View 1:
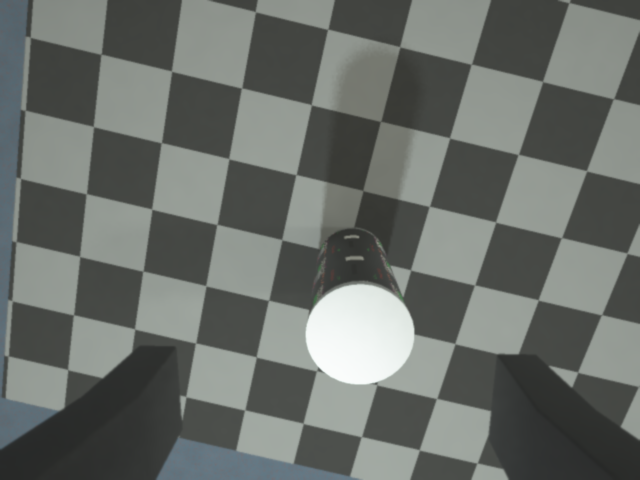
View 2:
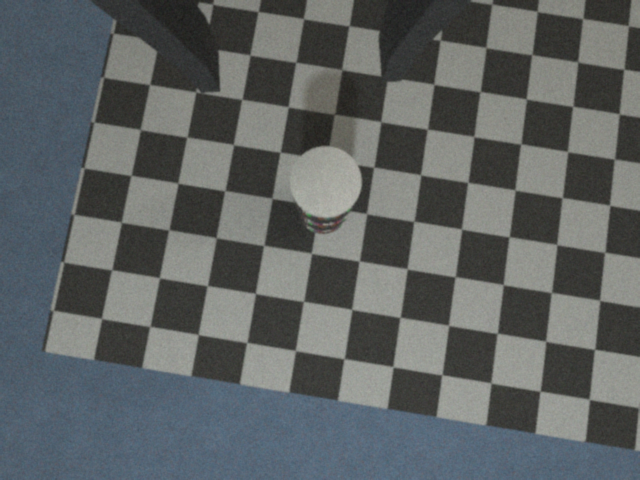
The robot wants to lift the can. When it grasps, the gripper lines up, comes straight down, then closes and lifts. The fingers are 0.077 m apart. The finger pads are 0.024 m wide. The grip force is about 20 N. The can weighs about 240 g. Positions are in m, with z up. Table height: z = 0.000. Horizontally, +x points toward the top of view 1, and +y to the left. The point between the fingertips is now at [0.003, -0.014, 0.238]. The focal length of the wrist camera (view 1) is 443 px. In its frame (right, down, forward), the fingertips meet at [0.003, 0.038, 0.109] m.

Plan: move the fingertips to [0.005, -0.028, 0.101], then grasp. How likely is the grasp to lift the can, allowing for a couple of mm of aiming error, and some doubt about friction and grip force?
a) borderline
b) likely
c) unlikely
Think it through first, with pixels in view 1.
Open fingertips: [292, 246] and [434, 248]
Their height above the table: 0.101 m
Way in: clear.
The fingers overlap it by 0.033 m from their tips.
They only catch its edge, so the first finger pushes it aside.
Answer: c
